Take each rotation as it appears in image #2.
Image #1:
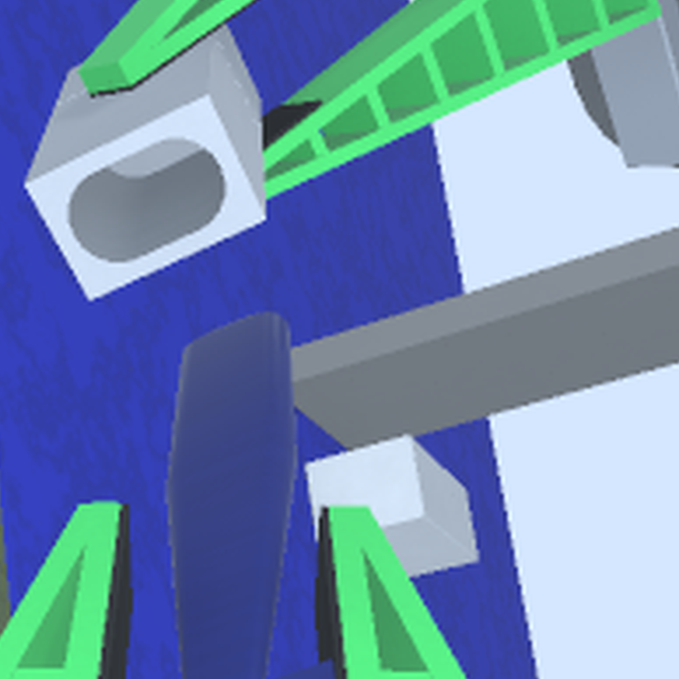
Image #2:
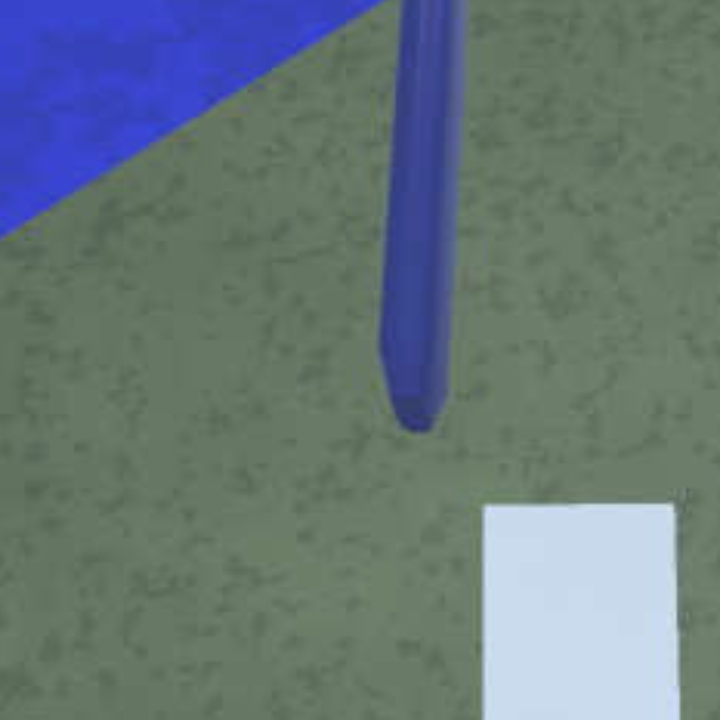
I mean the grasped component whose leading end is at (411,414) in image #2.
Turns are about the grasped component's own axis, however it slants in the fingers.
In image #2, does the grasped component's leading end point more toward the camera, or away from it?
Toward
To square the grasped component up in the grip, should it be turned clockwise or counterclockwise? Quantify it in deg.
Counterclockwise, 24°
